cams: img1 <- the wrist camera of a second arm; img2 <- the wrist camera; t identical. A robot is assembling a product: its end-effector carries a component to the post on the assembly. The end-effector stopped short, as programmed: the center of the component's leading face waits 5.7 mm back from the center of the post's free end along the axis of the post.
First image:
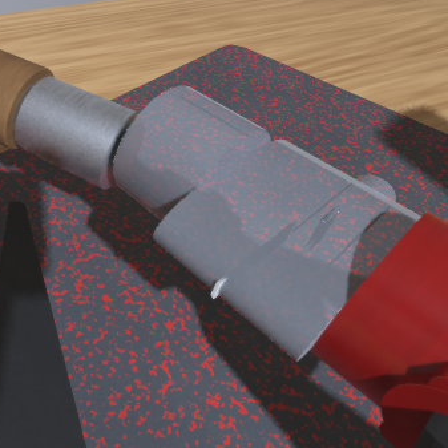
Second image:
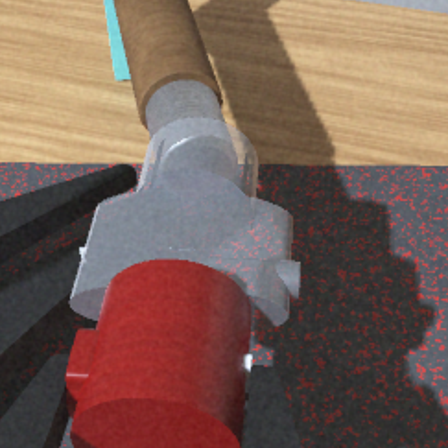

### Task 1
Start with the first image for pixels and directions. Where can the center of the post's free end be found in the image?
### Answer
[128, 154]
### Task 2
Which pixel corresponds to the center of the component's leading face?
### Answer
[155, 139]
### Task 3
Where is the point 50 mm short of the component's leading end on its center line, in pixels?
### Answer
[375, 288]
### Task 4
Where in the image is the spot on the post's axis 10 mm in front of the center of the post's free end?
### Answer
[165, 171]
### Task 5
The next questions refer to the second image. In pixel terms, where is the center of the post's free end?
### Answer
[200, 172]
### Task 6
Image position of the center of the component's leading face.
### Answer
[202, 162]
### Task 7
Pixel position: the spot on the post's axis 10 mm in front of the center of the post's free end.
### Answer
[207, 197]
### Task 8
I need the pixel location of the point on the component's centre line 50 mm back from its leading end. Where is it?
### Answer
[177, 314]
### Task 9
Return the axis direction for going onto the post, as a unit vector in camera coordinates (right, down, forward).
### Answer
[-0.20, -0.69, 0.69]
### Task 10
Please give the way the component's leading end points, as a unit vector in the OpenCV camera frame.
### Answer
[0.09, -0.71, 0.70]
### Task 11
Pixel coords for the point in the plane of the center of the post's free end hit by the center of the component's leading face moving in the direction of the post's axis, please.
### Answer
[198, 148]
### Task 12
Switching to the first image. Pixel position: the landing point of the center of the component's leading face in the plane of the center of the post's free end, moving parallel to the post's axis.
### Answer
[133, 129]
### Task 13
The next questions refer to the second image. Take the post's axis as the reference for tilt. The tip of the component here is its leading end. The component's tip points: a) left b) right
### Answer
b
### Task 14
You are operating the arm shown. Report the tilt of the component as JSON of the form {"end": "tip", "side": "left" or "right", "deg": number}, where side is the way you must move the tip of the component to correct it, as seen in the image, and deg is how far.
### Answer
{"end": "tip", "side": "left", "deg": 16}
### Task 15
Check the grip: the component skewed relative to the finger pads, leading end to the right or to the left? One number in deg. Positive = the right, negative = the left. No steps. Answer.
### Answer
0
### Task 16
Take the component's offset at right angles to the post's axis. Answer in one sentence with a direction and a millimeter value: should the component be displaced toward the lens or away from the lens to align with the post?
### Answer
It should be displaced 8.0 mm away from the lens.
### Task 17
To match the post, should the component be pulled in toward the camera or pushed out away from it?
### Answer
Pushed out
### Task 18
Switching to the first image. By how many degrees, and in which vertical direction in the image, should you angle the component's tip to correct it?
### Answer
10° down
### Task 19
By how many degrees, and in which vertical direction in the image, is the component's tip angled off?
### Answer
10° up
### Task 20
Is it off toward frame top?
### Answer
Yes
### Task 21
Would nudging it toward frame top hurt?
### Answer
Yes
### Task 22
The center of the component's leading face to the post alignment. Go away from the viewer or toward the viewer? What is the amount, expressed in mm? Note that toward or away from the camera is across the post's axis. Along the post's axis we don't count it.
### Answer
away, 5.2 mm
